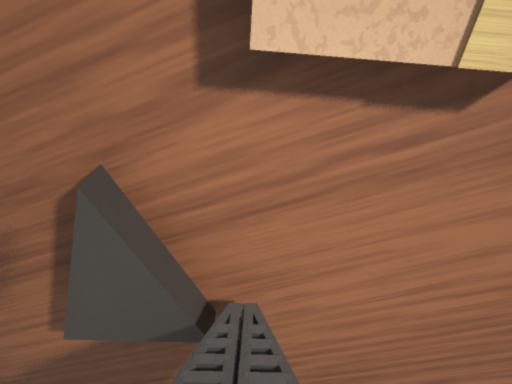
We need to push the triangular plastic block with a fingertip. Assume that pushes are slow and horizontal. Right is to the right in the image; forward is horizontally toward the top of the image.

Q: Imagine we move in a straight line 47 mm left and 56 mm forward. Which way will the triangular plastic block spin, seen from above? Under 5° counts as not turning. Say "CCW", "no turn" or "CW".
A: CCW

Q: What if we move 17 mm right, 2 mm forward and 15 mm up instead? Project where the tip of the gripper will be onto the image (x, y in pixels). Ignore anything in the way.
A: (289, 346)
